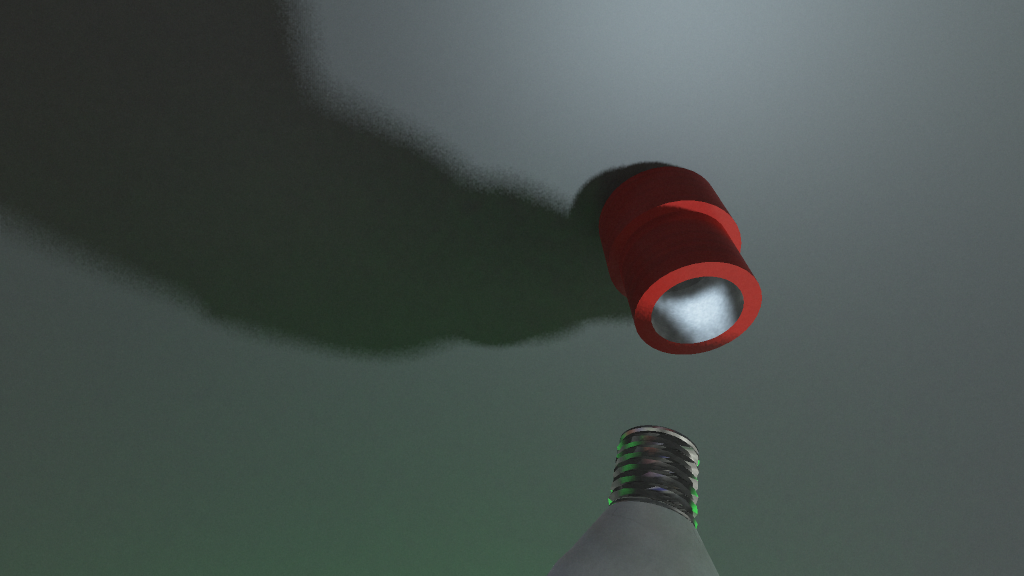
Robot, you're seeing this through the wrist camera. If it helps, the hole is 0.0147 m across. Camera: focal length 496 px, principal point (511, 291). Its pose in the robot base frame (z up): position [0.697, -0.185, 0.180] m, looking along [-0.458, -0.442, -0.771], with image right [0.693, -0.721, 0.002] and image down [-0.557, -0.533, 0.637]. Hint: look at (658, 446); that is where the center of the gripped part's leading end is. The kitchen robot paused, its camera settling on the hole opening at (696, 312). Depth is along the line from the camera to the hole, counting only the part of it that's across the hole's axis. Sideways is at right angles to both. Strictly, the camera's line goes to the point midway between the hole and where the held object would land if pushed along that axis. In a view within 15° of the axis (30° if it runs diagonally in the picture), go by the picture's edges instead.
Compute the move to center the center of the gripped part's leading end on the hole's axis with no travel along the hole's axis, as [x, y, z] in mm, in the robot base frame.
[19.4, 12.7, 0.0]

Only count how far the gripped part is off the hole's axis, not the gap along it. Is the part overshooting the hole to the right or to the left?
left

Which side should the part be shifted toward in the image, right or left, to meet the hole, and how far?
Right, 13.0 mm

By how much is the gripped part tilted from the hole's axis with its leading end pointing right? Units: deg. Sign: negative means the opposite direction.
+17.7

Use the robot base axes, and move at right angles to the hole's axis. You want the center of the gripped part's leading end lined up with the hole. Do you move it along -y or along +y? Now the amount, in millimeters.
+y, 12.7 mm

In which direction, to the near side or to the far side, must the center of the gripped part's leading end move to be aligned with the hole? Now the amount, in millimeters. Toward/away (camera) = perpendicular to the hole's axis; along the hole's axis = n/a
Near side, 19.3 mm

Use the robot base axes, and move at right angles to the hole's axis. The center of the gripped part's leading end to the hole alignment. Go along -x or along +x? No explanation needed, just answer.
+x

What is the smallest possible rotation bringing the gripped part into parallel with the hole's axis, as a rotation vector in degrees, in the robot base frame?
[10, 15, 0]

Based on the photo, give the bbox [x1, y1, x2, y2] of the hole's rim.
[651, 276, 743, 343]

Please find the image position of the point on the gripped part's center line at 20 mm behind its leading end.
(645, 564)

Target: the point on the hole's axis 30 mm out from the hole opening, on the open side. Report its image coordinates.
(771, 484)

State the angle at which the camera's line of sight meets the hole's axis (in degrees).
45.9 deg

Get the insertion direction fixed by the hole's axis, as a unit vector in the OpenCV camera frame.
[0.00, -0.64, 0.77]

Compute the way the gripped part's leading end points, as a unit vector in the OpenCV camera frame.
[0.30, -0.66, 0.69]

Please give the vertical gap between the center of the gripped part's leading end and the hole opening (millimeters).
10.1 mm

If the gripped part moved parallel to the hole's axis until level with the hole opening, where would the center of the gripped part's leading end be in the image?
(646, 400)
